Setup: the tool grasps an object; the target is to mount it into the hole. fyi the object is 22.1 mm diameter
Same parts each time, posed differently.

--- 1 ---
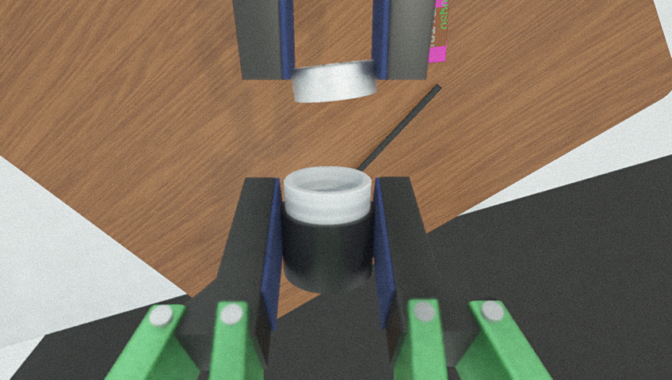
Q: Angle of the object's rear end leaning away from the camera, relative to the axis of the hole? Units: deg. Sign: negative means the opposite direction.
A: 1
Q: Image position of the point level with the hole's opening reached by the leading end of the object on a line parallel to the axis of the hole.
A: x=335, y=184
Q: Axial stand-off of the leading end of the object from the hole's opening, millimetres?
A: 25.3 mm

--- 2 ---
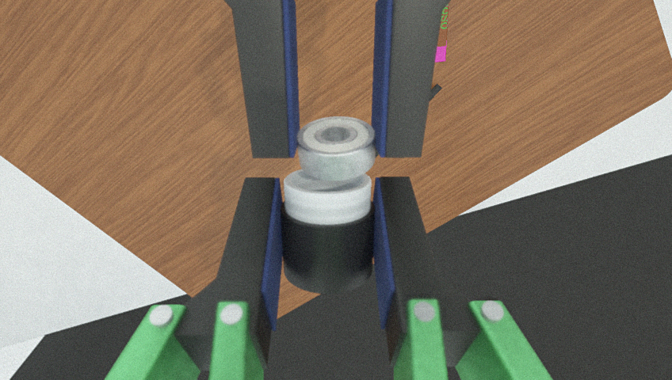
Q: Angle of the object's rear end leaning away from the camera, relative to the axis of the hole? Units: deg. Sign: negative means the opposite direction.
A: -17
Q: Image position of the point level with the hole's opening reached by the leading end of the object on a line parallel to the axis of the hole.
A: x=337, y=181
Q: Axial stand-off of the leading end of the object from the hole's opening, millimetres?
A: 7.2 mm

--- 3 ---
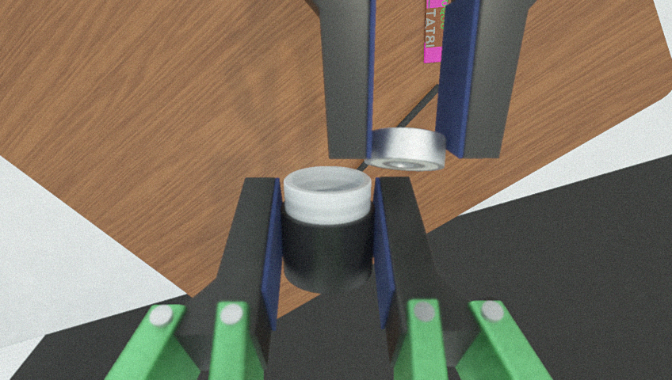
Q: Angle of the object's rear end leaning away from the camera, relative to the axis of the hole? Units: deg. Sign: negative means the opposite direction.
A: 26
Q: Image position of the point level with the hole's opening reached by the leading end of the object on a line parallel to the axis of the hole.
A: x=402, y=186
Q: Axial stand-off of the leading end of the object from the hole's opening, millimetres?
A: 6.5 mm

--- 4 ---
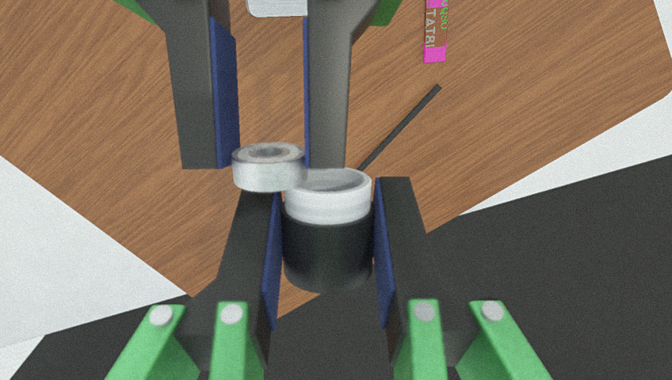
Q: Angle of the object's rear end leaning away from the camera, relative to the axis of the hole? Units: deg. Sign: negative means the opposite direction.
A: -2
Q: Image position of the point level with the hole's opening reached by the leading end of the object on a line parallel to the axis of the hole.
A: x=271, y=179
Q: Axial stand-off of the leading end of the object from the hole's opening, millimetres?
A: 0.6 mm

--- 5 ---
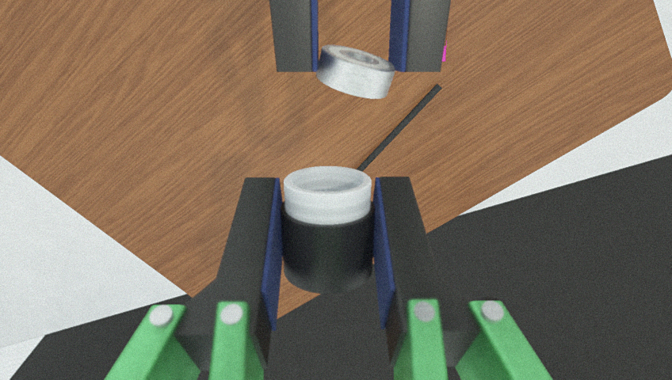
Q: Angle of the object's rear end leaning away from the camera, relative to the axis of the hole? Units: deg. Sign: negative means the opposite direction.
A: -11
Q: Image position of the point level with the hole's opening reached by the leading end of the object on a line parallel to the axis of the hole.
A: x=350, y=170
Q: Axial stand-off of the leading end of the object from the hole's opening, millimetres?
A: 27.2 mm

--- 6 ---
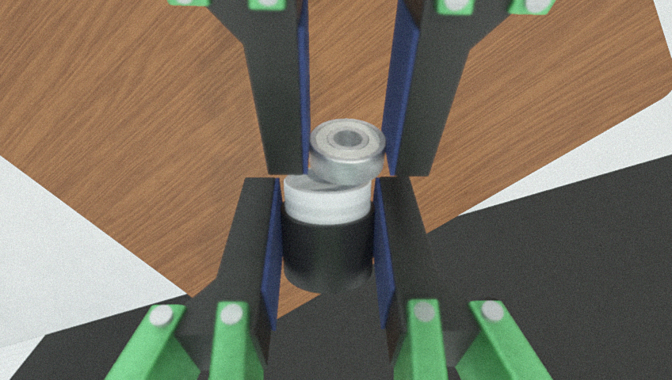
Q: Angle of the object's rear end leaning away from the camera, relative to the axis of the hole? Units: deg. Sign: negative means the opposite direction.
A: -21
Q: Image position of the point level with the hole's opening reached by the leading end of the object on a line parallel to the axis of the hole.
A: x=346, y=178
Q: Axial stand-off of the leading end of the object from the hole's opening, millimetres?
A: 5.7 mm

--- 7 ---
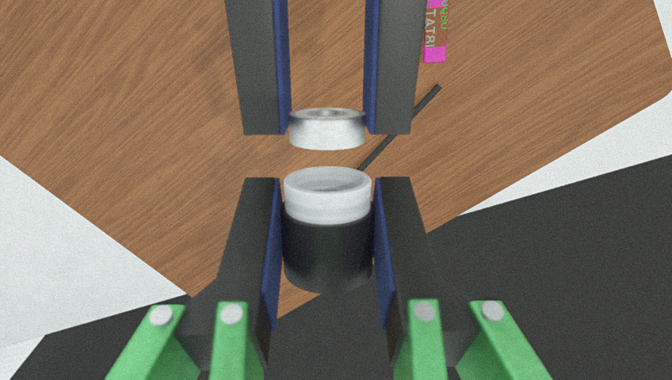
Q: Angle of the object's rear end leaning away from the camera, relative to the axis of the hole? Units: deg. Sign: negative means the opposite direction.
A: 0
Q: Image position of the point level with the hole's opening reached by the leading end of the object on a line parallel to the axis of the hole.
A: x=327, y=178
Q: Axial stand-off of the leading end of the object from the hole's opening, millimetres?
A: 11.9 mm

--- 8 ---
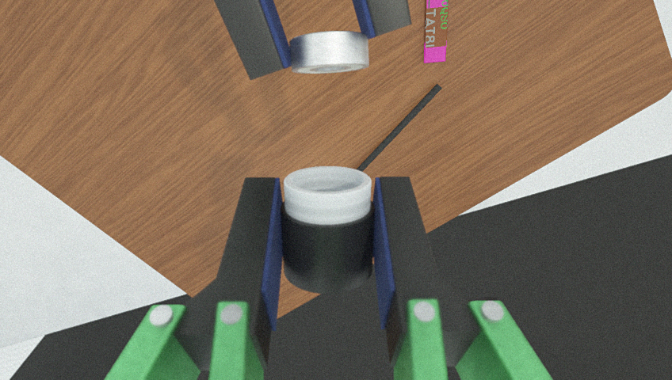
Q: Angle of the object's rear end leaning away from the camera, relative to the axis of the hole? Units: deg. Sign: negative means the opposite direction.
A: 9
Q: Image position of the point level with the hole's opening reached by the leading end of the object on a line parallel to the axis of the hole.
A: x=330, y=173
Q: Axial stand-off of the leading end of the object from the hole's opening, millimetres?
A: 31.6 mm
